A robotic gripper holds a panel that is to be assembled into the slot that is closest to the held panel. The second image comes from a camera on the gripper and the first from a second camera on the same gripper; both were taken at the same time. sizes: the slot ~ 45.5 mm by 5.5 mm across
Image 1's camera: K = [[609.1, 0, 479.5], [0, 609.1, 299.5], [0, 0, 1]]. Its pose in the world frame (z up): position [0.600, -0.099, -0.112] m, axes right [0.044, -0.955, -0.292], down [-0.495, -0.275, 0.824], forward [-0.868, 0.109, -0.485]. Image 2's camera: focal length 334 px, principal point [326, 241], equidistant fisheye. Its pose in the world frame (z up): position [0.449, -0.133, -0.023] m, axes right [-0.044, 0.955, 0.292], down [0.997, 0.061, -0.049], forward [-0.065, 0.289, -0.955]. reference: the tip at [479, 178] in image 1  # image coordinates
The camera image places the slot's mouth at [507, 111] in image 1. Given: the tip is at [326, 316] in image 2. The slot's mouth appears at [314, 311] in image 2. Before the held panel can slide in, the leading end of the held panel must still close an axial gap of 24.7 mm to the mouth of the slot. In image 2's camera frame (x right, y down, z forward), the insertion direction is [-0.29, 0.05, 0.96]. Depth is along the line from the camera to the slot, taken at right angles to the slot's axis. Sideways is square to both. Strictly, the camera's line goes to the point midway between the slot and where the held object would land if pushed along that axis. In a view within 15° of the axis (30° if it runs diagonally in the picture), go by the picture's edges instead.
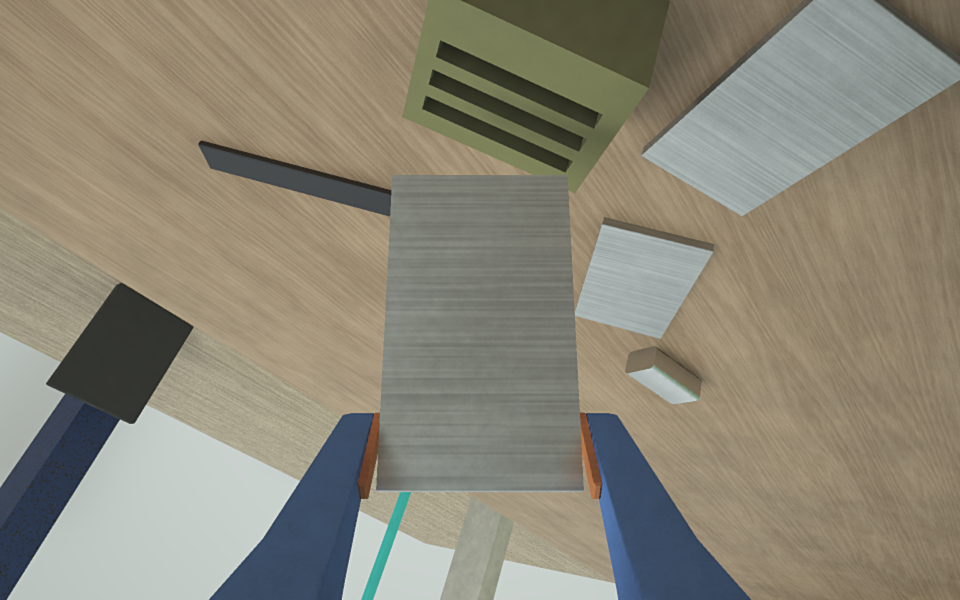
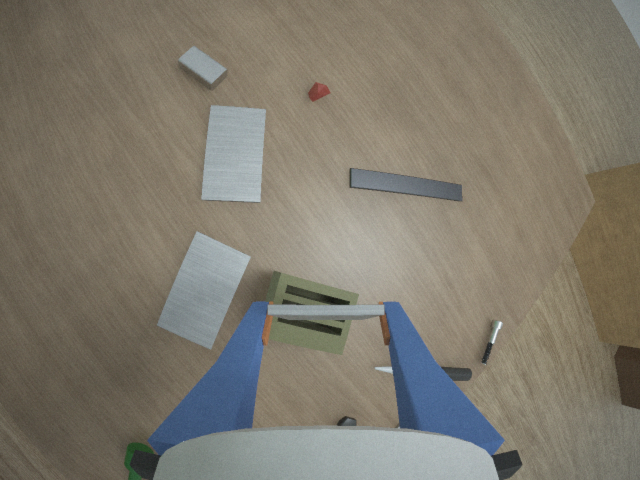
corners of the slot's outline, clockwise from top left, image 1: [432, 69], [587, 139], [579, 151], [428, 84]
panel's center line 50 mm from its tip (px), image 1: [479, 372]
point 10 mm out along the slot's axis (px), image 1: [497, 137]
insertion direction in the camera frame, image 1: [0.29, -0.82, 0.48]
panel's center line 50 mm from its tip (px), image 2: [326, 313]
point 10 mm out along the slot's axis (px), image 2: [318, 313]
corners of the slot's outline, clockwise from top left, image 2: [283, 299], [346, 315], [344, 322], [280, 307]
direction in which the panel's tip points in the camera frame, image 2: [0.00, 0.26, 0.97]
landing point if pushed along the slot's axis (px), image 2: [315, 310]
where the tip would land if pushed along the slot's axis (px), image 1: [506, 112]
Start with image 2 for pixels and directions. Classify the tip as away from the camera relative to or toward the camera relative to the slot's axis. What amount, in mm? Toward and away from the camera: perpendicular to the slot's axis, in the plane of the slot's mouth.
0 mm
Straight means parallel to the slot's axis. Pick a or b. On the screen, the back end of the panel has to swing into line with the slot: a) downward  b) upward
a
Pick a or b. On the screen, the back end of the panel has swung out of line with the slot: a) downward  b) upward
b
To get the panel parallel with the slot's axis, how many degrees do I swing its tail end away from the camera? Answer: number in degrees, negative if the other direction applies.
21
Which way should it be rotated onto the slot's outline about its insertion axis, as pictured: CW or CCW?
CW
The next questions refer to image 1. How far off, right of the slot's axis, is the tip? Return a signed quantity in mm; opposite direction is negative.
0
